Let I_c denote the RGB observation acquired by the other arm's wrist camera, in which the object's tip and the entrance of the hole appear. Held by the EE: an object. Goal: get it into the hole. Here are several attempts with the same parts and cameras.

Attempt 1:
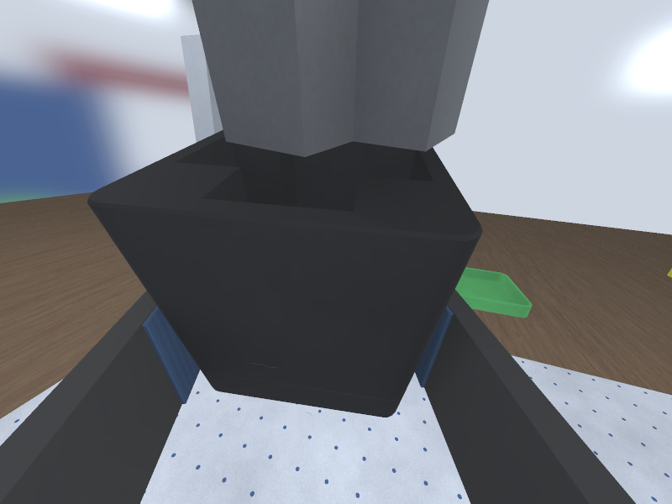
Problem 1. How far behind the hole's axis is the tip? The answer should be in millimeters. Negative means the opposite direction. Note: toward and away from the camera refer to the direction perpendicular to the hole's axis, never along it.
+3
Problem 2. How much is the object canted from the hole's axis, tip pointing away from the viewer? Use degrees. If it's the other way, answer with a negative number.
-3.5
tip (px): (339, 129)

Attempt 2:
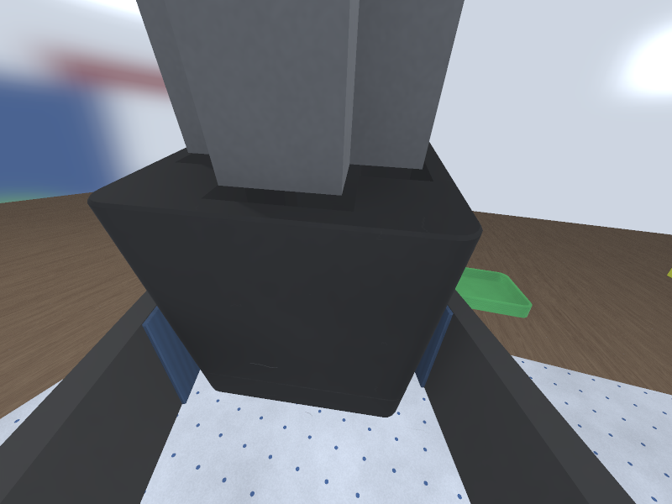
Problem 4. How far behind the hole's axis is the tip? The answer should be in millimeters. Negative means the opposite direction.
0
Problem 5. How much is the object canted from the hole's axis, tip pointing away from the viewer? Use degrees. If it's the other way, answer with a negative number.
0.0
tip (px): (310, 146)

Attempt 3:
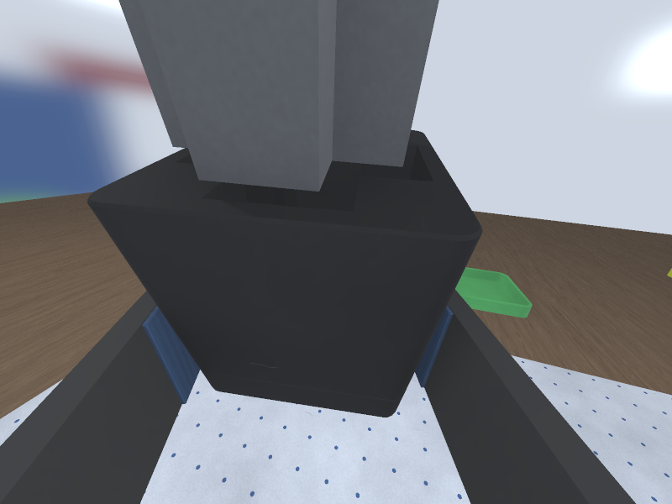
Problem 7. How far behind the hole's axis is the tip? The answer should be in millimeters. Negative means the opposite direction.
+1
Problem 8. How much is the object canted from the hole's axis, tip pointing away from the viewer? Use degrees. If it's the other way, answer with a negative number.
+1.0
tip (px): (296, 142)

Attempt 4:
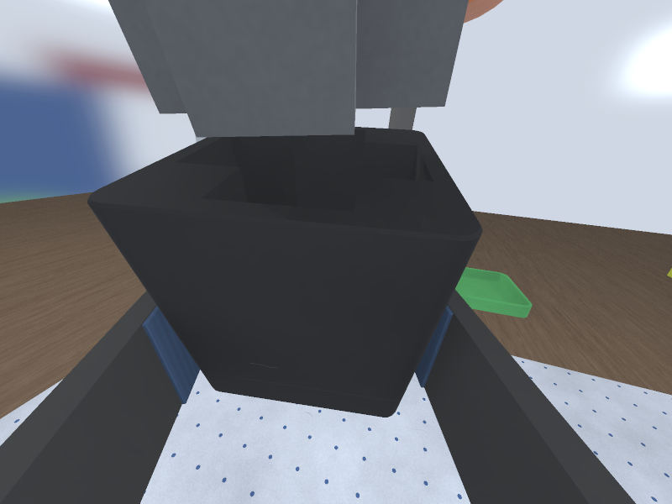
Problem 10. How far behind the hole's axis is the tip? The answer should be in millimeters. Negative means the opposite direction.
-3
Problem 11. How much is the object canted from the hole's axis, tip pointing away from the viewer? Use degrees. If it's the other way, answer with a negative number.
+1.9
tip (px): (305, 99)
